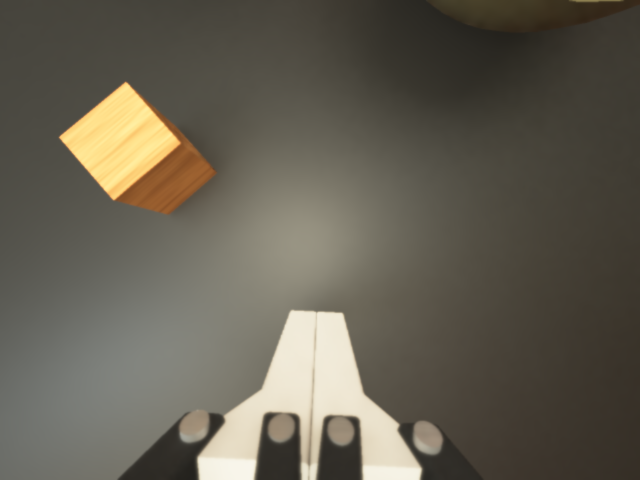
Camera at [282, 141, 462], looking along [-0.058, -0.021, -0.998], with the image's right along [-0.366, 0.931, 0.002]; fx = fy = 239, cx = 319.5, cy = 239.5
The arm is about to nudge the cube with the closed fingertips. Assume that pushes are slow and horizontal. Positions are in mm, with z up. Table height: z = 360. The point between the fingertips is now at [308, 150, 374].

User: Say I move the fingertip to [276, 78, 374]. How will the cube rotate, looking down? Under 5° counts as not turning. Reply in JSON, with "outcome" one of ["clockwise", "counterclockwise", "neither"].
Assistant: {"outcome": "neither"}

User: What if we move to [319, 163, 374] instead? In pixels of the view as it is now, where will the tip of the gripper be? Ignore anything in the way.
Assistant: [339, 371]

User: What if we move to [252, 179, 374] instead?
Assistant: [443, 216]

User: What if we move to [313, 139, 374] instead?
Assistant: [283, 332]

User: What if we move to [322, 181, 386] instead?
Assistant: [392, 424]

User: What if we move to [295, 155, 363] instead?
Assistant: [339, 294]
